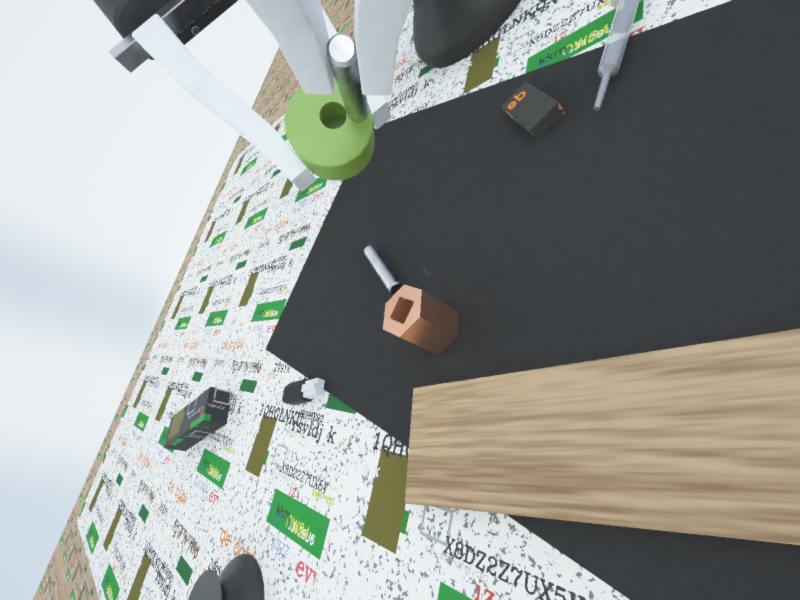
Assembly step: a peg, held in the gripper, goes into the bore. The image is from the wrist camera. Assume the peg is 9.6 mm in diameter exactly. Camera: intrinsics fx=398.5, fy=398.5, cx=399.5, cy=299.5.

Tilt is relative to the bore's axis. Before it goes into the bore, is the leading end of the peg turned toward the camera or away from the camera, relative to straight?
away
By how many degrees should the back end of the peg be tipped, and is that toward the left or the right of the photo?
2°, toward the right.
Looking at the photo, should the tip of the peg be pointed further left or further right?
It should be pointed further left.
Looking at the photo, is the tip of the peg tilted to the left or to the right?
To the right.
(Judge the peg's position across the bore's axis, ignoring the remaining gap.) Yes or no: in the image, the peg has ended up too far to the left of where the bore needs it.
No
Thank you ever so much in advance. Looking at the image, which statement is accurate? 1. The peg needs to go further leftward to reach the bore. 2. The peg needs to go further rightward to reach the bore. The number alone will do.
1
